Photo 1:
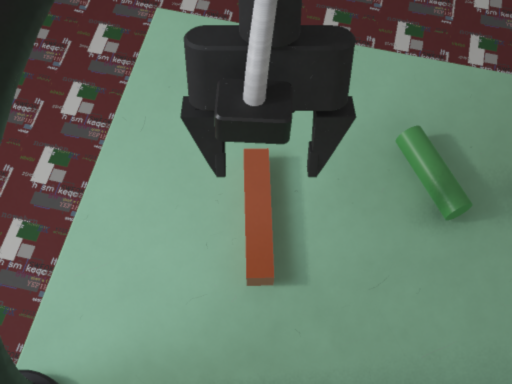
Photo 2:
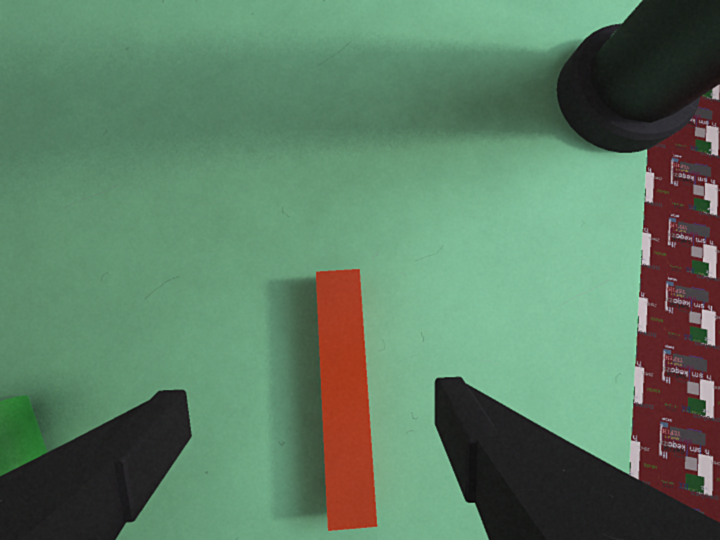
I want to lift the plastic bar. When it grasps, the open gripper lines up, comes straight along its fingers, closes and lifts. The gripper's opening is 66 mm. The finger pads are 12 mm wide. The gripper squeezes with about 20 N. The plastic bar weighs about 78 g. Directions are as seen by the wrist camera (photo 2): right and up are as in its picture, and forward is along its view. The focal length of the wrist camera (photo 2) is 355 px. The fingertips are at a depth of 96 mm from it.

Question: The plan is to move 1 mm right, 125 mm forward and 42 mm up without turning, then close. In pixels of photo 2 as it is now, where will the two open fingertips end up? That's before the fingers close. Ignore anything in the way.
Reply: (287, 264) and (393, 260)

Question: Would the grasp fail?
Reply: No.
